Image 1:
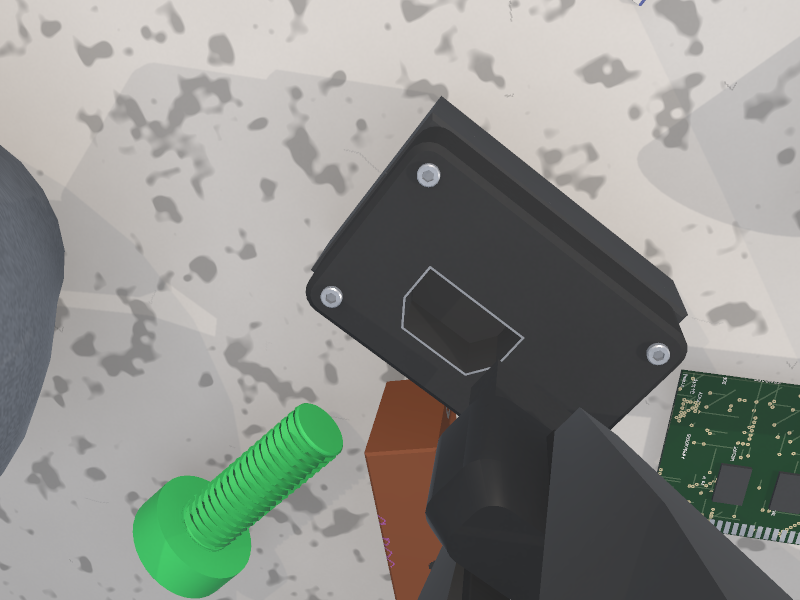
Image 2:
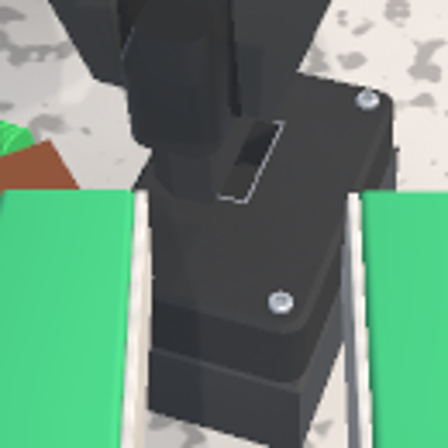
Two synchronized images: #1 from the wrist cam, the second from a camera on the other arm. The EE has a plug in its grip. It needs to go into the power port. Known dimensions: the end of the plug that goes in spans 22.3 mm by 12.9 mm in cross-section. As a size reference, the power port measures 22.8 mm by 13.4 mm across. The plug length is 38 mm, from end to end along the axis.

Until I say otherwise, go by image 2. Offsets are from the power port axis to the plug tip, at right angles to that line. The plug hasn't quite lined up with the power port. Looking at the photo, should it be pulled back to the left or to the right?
It should be pulled back to the right.
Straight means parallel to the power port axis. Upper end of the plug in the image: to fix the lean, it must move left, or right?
right
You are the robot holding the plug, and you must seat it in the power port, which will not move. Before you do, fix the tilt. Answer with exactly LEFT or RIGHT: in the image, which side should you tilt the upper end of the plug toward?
RIGHT
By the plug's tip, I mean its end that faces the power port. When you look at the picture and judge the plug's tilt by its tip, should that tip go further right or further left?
The tip should go further left.
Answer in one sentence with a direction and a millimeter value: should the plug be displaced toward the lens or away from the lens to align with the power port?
It should be displaced 16 mm away from the lens.
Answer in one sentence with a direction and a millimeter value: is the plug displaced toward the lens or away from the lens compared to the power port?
It is displaced 16 mm toward the lens.
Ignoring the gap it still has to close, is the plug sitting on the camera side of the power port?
Yes
